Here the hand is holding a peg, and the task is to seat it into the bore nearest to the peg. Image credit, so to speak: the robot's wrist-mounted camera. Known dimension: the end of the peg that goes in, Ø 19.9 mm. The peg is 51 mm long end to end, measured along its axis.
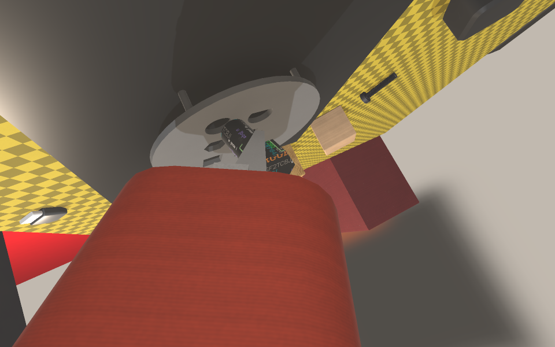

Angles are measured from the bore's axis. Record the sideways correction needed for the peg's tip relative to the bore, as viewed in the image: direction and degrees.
Right, 11.2°
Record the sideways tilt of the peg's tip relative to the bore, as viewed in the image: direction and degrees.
Left, 11.2°
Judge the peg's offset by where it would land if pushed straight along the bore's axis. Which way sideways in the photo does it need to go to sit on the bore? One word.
left
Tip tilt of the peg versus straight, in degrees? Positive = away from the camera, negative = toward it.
+29.1°
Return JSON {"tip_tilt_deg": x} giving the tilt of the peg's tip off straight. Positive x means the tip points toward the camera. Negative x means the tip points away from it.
{"tip_tilt_deg": -29.1}
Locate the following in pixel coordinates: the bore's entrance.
[219, 126]
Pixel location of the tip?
[233, 131]
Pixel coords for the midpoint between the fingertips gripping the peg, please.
[259, 153]
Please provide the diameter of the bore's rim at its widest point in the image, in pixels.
30
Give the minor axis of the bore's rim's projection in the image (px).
13
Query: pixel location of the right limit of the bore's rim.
[232, 120]
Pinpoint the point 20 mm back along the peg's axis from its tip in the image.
[247, 146]
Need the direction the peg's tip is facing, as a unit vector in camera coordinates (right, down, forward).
[-0.56, -0.57, 0.60]
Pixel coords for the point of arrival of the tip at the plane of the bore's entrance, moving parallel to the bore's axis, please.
[229, 122]
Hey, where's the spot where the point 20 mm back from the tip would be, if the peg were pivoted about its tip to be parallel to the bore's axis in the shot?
[245, 156]
